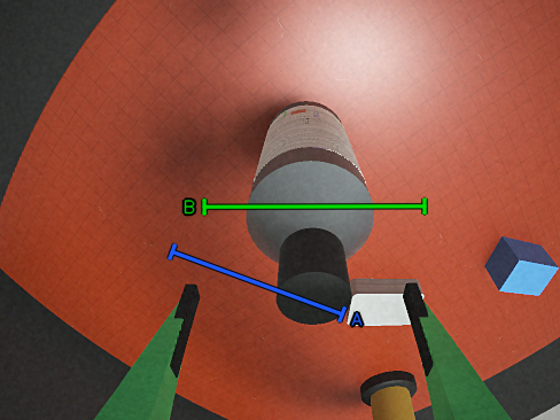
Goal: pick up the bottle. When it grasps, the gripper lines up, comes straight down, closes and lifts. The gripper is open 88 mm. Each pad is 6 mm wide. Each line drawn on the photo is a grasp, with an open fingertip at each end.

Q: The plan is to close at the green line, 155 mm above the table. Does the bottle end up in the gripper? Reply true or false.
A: false
